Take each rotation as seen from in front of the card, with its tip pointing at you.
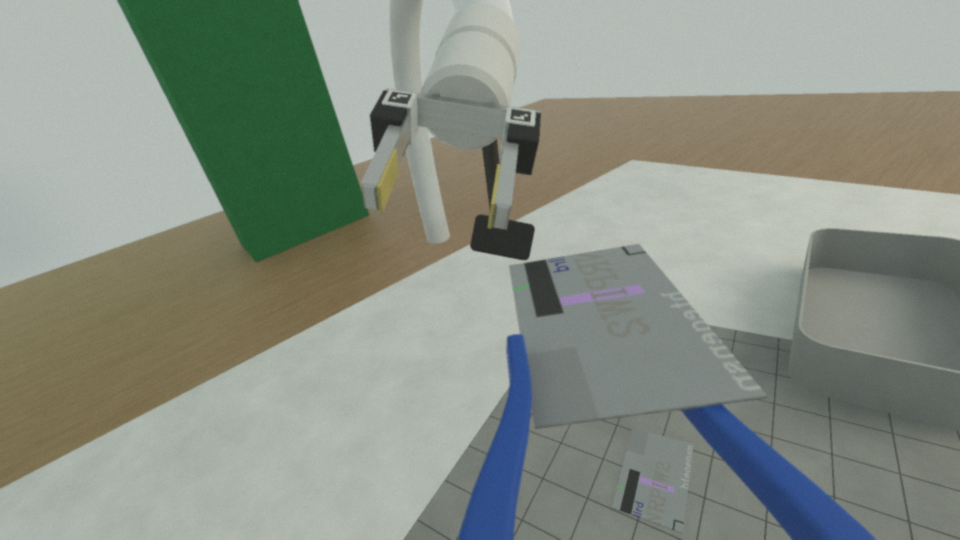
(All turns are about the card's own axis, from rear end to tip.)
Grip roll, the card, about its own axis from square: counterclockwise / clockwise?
Clockwise
